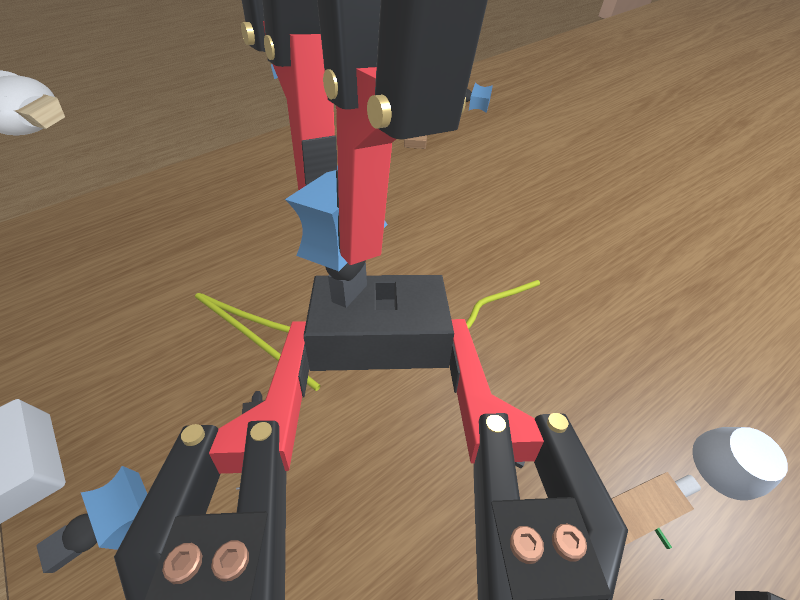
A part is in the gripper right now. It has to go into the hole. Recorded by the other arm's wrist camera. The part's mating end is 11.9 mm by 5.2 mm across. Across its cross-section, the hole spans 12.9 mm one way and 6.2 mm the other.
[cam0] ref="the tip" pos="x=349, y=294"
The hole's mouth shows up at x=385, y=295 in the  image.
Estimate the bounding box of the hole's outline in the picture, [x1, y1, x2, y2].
[375, 282, 396, 309]
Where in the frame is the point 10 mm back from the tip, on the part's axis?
x=347, y=268
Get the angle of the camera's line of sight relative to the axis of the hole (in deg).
49
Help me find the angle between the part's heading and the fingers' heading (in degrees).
4
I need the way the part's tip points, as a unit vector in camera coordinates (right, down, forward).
[-0.02, 0.74, 0.67]
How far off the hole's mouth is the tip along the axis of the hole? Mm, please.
0.3 mm
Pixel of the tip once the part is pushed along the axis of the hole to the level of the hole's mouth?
x=349, y=294
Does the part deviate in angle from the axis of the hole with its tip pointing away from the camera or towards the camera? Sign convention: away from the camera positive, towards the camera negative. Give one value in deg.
1
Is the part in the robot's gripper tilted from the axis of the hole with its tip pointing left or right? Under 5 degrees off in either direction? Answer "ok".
ok
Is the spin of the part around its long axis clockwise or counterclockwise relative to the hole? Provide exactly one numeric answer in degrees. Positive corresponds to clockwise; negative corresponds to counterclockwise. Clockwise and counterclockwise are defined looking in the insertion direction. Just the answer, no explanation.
31
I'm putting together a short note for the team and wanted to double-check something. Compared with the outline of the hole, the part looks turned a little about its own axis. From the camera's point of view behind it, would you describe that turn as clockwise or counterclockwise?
Clockwise
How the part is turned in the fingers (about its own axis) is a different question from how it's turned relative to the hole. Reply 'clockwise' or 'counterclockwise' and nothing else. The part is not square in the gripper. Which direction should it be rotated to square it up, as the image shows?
clockwise
